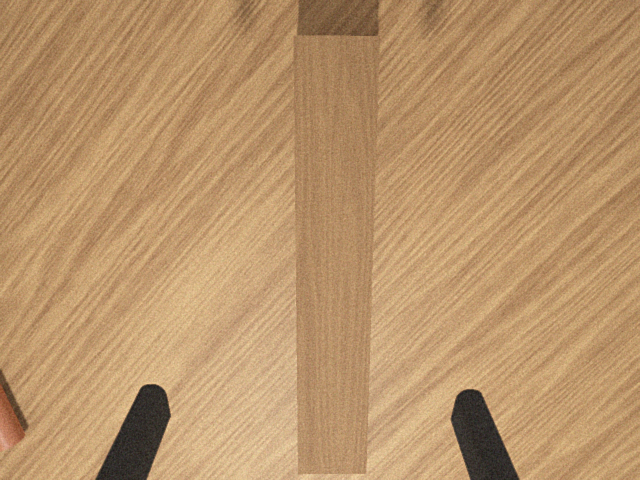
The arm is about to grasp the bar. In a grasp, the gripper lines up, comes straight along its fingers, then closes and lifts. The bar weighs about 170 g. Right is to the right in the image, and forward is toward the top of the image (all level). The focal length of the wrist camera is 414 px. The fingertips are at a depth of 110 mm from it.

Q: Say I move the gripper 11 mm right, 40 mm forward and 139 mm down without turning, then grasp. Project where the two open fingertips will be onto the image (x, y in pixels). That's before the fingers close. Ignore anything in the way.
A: (267, 194) and (398, 197)

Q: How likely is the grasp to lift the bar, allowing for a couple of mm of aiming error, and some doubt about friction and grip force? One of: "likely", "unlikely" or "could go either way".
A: likely

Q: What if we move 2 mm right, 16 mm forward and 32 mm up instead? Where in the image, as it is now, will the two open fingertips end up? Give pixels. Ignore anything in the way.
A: (114, 430) and (528, 436)

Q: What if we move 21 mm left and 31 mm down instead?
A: (137, 347) and (360, 351)
